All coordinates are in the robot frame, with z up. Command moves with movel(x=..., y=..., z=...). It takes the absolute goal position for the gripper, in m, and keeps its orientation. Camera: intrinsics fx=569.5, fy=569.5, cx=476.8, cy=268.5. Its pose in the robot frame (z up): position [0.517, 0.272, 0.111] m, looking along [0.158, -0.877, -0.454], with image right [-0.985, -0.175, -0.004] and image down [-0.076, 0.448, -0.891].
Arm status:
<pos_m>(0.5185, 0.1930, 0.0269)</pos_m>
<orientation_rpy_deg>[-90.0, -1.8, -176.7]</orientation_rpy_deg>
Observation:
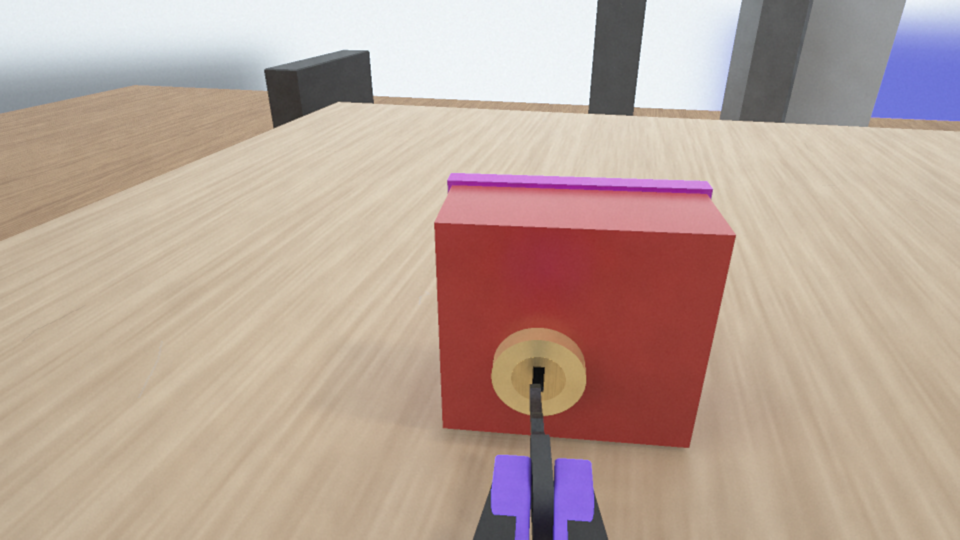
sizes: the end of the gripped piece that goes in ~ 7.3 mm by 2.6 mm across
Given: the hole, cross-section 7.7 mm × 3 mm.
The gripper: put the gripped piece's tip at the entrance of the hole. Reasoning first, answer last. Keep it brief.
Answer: Now at (0.5185, 0.1930, 0.0269)
Move by (-0.0006, -0.0039, -0.0004)
x: 0.5185 - 0.0006 = 0.5179
y: 0.1930 - 0.0039 = 0.1891
z: 0.0269 - 0.0004 = 0.0265
=> movel(x=0.5179, y=0.1891, z=0.0265)
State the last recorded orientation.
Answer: [-90.0, -1.8, -176.7]
